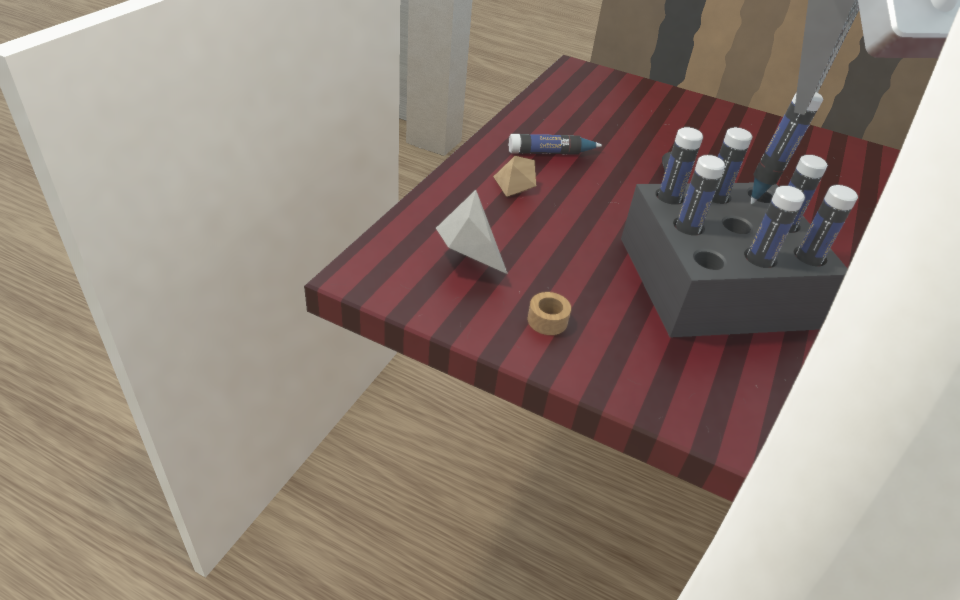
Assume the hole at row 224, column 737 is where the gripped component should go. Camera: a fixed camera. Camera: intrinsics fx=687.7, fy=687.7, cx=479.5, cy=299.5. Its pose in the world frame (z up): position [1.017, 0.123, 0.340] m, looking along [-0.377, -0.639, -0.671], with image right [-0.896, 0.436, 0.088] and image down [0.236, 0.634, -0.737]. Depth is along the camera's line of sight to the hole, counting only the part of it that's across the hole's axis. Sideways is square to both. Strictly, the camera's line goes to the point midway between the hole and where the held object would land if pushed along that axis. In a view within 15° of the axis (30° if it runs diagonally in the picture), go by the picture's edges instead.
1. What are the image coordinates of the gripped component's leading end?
(751, 203)

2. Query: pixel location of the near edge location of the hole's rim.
(734, 231)

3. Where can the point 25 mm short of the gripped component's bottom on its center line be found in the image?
(766, 175)

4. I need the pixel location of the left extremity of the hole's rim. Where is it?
(723, 220)

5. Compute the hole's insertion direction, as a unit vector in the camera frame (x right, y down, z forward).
[-0.09, 0.74, 0.67]

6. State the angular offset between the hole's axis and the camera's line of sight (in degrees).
58.7

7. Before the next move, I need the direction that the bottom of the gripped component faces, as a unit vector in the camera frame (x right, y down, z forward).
[-0.19, 0.74, 0.64]

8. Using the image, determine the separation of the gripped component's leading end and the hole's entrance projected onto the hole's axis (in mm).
2

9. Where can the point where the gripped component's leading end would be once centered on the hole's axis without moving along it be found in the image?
(738, 222)

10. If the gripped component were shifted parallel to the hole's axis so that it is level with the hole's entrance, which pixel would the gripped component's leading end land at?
(750, 205)

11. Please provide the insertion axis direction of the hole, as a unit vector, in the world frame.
[0.00, 0.00, -1.00]

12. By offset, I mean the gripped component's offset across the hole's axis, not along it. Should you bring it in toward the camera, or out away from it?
In toward the camera

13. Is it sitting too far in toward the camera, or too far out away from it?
Too far out away from it

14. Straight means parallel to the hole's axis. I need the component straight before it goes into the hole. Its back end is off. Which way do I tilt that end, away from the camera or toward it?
Toward the camera.

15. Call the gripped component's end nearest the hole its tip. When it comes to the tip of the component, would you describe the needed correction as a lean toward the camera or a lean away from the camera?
Away

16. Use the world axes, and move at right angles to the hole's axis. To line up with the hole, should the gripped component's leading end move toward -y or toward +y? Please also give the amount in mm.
17 mm +y

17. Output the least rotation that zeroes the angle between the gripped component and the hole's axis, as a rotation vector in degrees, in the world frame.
[2, 6, 0]

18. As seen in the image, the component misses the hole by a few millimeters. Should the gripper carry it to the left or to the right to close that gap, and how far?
To the left, 4 mm
